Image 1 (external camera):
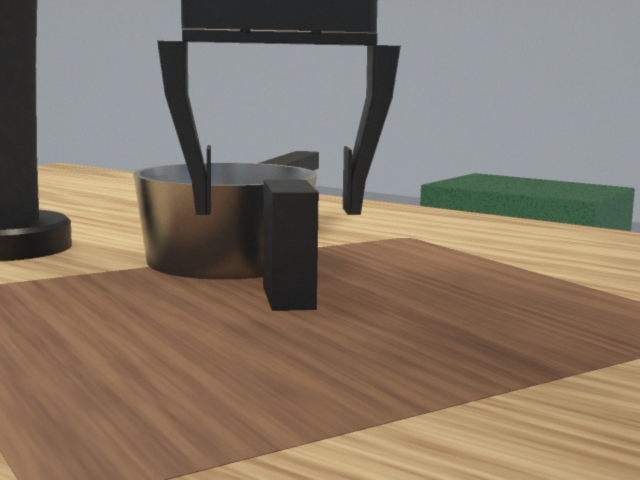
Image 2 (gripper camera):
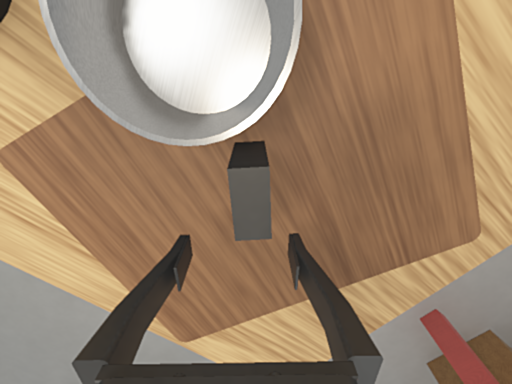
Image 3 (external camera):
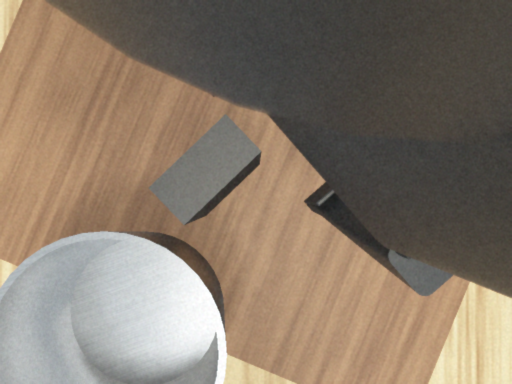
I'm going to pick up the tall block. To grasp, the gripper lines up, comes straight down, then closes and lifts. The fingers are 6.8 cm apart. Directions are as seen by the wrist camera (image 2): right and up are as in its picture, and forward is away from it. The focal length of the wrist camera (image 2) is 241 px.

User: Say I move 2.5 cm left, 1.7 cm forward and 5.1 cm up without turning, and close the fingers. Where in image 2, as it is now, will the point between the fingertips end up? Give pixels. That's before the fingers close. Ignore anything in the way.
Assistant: [208, 173]

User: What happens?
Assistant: A finger hits the tall block on the way in.
